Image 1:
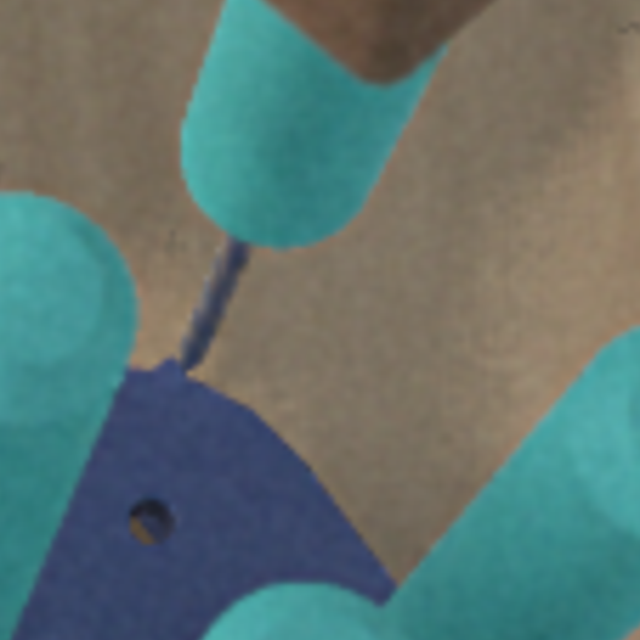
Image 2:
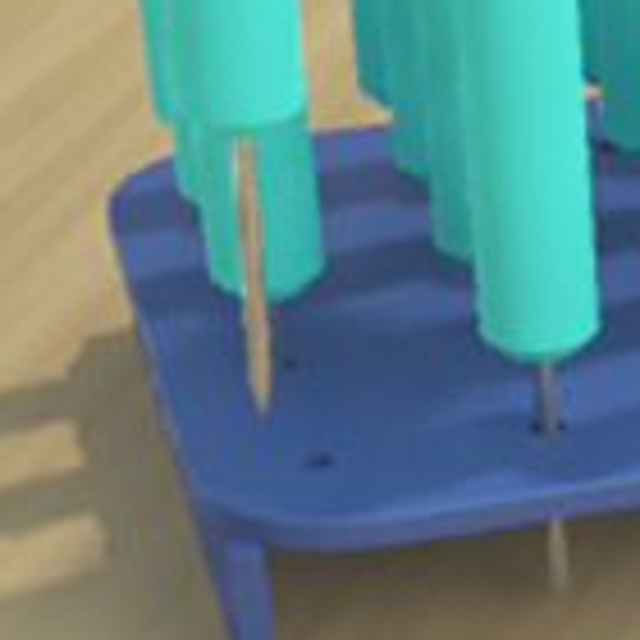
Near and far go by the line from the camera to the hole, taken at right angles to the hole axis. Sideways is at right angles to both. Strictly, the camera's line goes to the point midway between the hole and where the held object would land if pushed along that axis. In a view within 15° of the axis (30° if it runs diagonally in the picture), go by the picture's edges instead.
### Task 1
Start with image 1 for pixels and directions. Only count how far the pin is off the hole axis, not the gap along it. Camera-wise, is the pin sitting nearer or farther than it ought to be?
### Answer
farther
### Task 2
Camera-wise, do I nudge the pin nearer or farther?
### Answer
nearer
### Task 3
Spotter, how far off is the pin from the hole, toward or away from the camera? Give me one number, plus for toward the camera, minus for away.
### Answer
-7 mm
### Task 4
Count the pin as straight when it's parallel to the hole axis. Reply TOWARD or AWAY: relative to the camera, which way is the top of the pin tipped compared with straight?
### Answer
TOWARD
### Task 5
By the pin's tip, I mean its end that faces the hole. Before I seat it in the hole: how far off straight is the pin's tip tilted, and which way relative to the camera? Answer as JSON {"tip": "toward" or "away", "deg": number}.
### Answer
{"tip": "away", "deg": 2}
